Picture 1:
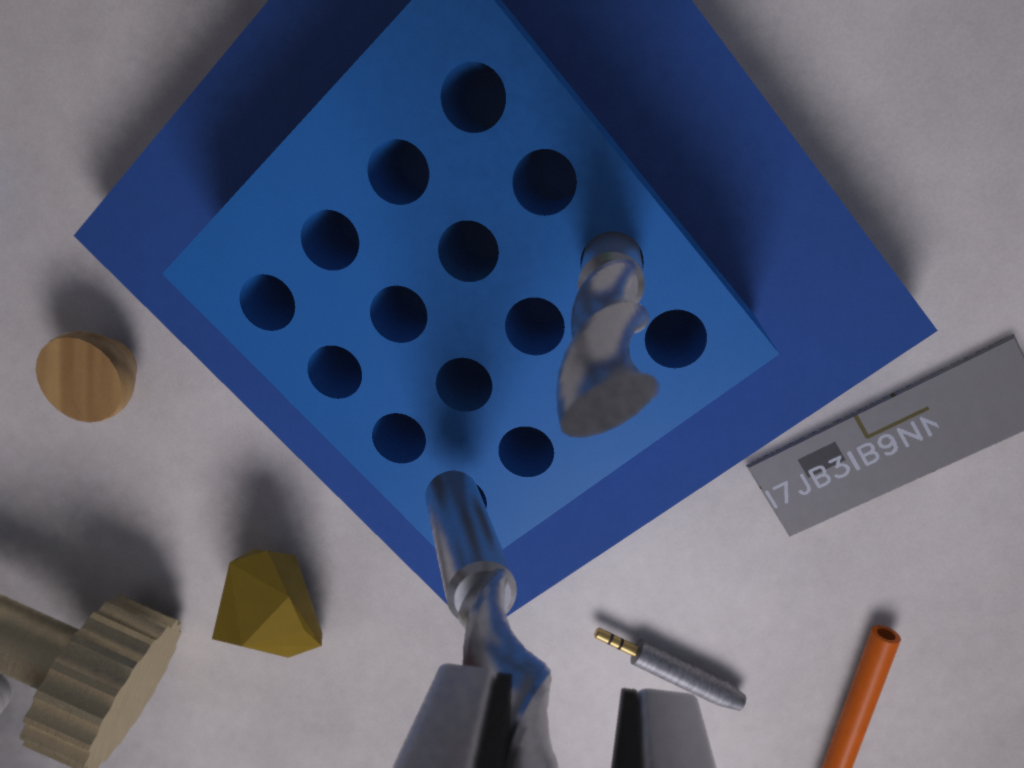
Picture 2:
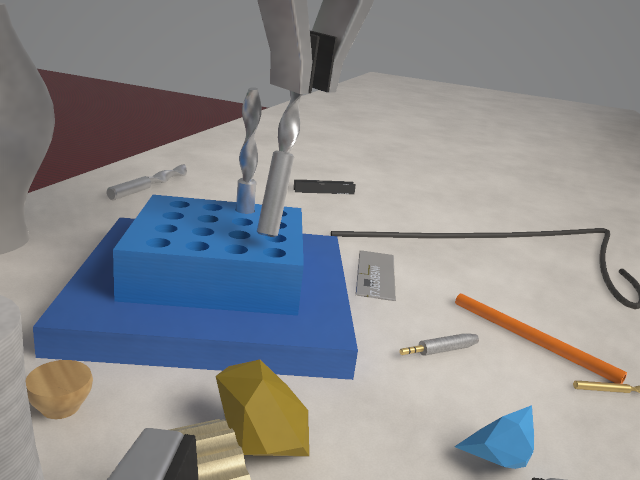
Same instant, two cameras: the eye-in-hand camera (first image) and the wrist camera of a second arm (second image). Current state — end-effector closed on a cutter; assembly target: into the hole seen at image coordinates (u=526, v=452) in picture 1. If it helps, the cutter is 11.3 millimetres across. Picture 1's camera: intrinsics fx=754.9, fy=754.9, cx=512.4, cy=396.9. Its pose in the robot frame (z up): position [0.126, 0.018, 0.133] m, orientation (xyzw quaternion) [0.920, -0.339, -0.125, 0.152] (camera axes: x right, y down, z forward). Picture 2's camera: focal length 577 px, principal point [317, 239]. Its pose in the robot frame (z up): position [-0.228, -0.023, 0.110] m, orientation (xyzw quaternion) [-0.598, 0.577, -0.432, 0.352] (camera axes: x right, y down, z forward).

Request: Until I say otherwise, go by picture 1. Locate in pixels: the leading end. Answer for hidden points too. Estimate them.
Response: [451, 493]
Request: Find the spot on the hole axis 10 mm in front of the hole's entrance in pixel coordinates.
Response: [520, 473]
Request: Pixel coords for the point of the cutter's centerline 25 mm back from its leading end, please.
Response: [466, 545]
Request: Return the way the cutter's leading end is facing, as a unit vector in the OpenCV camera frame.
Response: [-0.19, -0.25, 0.95]
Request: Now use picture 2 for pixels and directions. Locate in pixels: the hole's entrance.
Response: [275, 237]
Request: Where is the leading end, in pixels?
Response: [266, 235]
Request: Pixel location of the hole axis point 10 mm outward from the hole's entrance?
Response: [277, 221]
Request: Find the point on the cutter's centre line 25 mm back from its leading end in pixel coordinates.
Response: [276, 188]
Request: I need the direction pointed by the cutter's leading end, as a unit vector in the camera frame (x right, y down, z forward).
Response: [-0.21, 0.98, 0.06]
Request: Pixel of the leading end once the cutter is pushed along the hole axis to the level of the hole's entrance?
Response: [265, 248]
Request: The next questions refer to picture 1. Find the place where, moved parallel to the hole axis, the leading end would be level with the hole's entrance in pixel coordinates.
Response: [458, 477]
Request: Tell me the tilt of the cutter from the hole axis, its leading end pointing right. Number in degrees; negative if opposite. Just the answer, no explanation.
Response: -15
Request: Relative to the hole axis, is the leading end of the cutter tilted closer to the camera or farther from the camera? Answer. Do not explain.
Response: farther
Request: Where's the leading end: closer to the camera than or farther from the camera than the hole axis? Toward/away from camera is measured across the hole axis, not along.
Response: farther
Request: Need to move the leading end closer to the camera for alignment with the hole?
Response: yes
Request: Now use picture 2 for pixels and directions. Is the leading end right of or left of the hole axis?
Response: left
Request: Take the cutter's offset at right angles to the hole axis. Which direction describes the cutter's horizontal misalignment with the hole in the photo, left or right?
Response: Left
